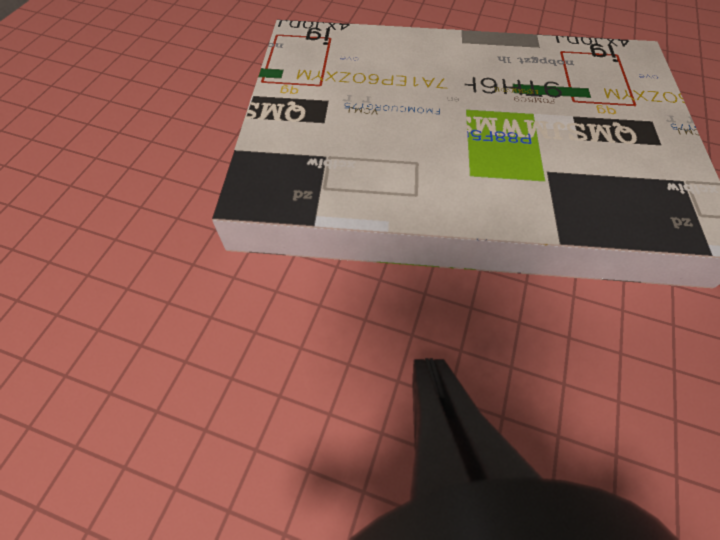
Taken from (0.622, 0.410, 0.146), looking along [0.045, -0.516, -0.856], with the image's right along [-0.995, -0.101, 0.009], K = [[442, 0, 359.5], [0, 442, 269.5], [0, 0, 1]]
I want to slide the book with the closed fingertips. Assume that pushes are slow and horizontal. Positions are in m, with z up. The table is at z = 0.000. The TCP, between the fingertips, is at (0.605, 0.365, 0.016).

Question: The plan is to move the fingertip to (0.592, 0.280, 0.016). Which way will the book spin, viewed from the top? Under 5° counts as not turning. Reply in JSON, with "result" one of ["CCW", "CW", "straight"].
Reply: {"result": "straight"}

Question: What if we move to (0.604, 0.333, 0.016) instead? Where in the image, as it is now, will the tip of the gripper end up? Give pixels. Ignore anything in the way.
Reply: (430, 280)

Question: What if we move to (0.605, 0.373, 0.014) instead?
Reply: (426, 397)

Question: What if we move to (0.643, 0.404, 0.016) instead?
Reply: (278, 500)

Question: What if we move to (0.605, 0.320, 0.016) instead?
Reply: (430, 247)
